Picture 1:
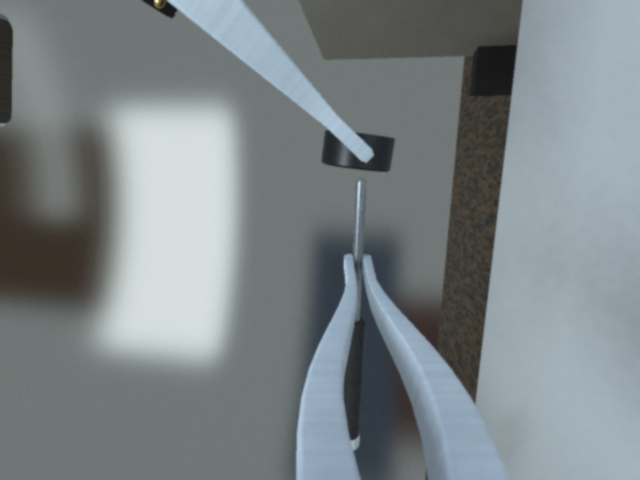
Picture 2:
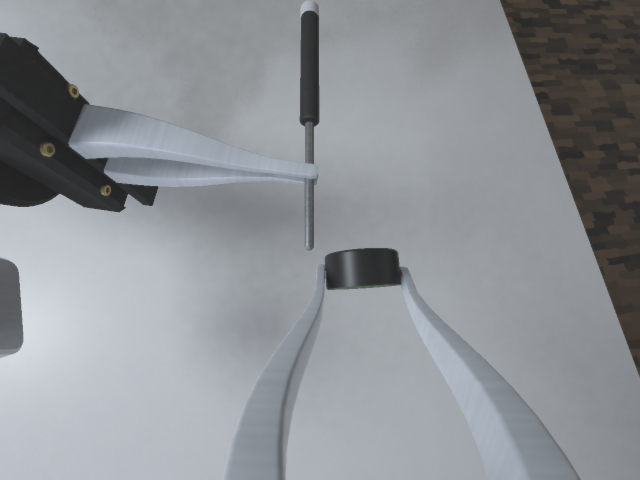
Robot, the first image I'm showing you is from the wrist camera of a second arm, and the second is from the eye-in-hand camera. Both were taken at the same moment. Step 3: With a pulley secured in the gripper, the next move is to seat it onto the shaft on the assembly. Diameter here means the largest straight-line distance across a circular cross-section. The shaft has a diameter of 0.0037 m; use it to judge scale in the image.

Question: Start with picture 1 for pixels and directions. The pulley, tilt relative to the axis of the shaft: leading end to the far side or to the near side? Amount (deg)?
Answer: 4° to the near side

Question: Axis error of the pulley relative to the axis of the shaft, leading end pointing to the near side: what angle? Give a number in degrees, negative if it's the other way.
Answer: 4

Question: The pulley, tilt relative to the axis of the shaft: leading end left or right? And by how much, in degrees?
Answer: 6° left

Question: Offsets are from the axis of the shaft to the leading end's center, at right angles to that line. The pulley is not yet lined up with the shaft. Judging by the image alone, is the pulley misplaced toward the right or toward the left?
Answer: Toward the left

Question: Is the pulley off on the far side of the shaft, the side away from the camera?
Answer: Yes

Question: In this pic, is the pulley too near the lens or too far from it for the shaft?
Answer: Too far
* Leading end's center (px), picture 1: [355, 167]
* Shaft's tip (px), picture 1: [361, 178]
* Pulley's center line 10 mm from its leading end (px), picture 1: [358, 141]
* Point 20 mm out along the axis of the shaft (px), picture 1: [364, 116]
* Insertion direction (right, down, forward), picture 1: [-0.01, 0.95, 0.31]
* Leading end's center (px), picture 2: [360, 253]
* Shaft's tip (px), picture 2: [309, 249]
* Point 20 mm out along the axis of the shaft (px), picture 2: [308, 304]
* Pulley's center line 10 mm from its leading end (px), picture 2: [362, 280]
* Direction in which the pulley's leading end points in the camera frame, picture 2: [-0.06, -0.98, 0.18]
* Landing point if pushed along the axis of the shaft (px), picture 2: [360, 249]
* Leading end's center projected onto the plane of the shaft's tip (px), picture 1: [354, 172]

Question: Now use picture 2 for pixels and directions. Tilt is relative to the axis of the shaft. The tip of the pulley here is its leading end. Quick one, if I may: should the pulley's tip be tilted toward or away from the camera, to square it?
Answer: Away

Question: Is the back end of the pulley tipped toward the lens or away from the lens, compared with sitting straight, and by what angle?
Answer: Away from the lens, 6°

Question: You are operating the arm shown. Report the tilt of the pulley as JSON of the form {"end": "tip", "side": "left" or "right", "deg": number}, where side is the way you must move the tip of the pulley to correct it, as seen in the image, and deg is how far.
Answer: {"end": "tip", "side": "right", "deg": 3}

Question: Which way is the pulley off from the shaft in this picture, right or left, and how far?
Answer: Right, 19.2 mm
